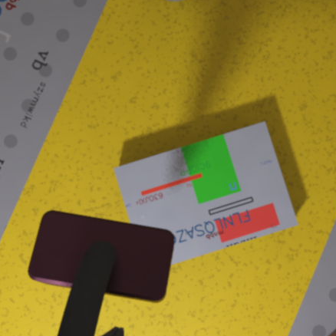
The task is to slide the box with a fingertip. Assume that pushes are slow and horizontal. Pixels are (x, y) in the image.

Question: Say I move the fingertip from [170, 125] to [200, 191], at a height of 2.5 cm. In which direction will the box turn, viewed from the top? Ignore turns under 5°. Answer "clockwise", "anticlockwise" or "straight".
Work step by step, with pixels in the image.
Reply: In the image, it goes mostly down.
The center of mass is at [204, 196].
The push's line passes through the center of mass.
Pushing down, through the center of mass, slides it with almost no turn.
Answer: straight
